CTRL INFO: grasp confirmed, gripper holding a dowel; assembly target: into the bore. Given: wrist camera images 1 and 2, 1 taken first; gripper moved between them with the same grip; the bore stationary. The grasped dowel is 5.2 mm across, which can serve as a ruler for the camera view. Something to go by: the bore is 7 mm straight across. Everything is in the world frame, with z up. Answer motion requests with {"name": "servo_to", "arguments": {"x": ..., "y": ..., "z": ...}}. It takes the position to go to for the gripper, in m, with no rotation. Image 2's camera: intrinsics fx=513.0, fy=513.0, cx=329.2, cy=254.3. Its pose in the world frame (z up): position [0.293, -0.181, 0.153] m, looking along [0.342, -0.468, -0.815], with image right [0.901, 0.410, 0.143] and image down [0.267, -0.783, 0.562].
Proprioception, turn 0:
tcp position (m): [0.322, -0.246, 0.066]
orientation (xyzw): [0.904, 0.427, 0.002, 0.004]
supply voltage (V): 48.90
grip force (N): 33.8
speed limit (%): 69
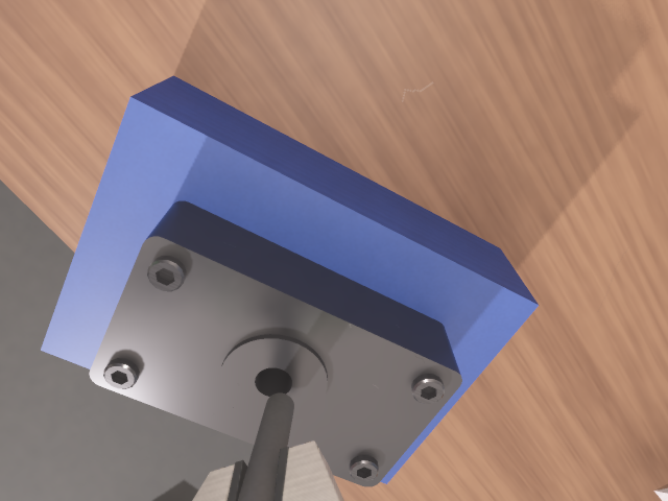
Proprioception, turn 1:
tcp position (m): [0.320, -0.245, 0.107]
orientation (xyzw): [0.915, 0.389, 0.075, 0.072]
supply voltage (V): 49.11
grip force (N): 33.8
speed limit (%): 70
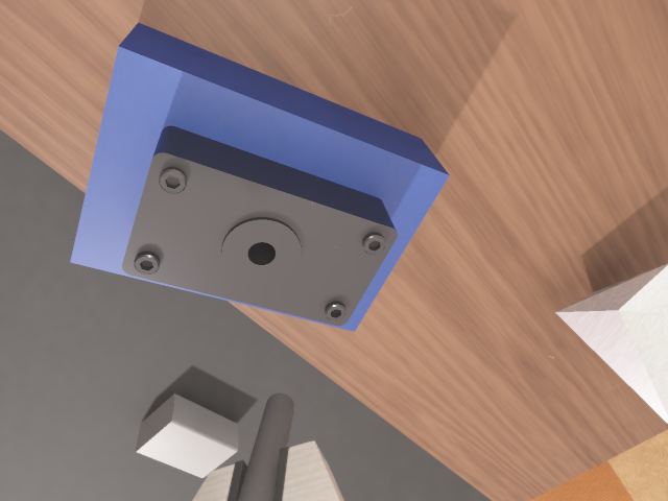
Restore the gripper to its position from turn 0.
{"name": "servo_to", "arguments": {"x": 0.322, "y": -0.246, "z": 0.066}}

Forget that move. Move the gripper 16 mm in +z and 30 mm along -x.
{"name": "servo_to", "arguments": {"x": 0.290, "y": -0.245, "z": 0.123}}
